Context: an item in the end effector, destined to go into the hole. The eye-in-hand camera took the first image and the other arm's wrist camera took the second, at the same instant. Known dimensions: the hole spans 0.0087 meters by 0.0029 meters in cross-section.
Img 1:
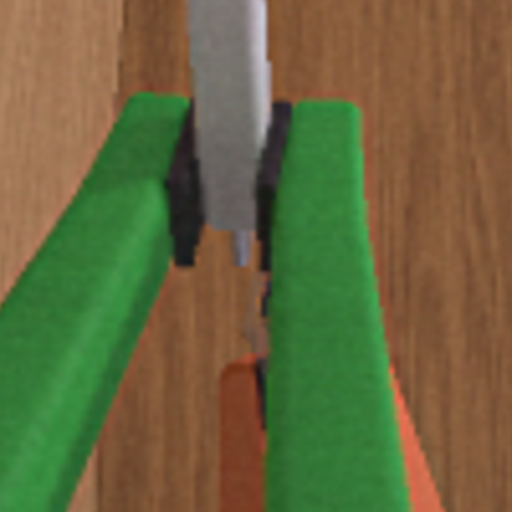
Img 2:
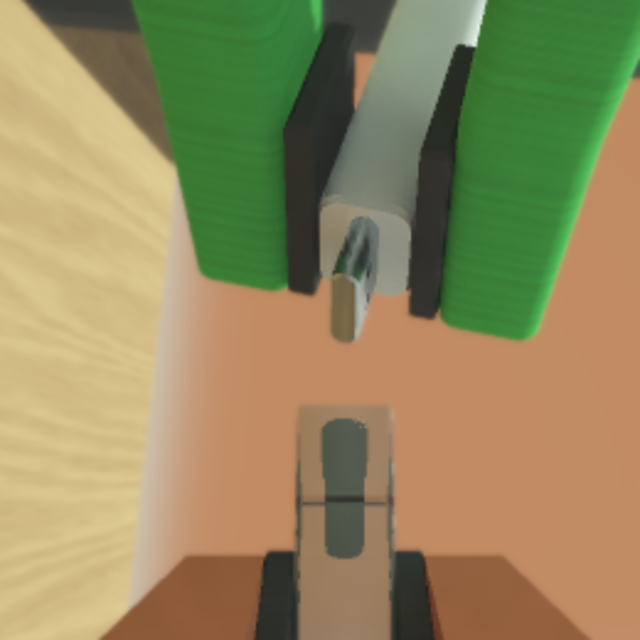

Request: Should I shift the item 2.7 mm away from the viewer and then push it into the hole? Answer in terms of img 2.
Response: Not yet. Tilt the item's rear end 14° to the left and 2° toward the viewer, pivoting on its tip. Then make that move, and push it straight in.
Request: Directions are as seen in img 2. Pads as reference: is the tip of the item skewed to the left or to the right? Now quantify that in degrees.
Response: 0°
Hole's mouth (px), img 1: (271, 297)
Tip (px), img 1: (242, 247)
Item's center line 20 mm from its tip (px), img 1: (233, 126)
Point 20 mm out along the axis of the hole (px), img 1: (227, 190)
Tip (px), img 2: (343, 311)
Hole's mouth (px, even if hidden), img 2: (344, 453)
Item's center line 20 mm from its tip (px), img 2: (399, 149)
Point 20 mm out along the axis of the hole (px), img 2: (344, 261)
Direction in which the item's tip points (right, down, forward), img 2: [-0.25, 0.80, -0.55]
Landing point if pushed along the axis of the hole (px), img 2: (343, 433)
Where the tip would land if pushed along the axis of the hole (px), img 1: (268, 310)
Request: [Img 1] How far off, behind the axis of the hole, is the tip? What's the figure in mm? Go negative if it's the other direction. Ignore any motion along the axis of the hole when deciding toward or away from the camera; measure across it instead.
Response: -2.5
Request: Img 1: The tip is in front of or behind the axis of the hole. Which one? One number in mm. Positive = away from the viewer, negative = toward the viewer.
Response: -2.5
